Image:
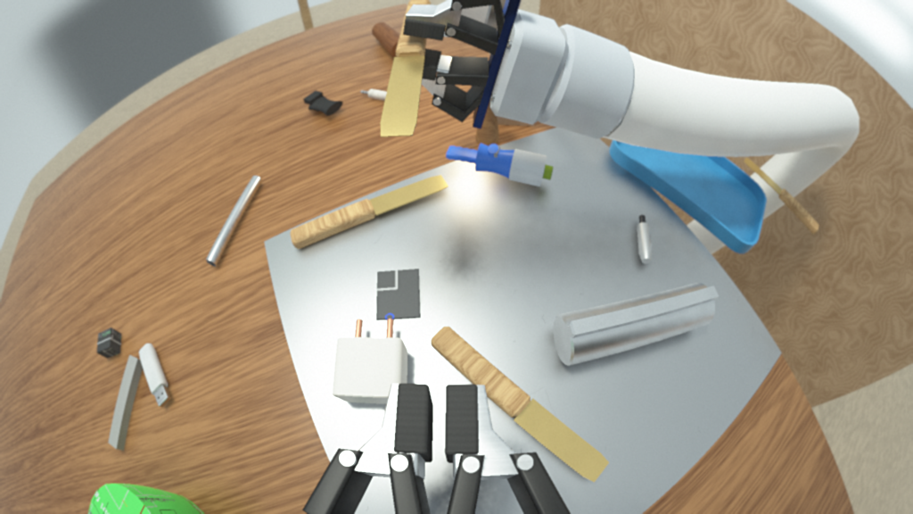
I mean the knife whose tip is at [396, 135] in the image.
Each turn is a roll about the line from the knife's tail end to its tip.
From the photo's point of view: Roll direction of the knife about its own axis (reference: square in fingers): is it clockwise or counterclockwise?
Counterclockwise

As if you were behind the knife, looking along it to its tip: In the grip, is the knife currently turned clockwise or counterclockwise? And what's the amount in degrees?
Clockwise, 12 deg

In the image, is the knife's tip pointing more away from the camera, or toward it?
Toward
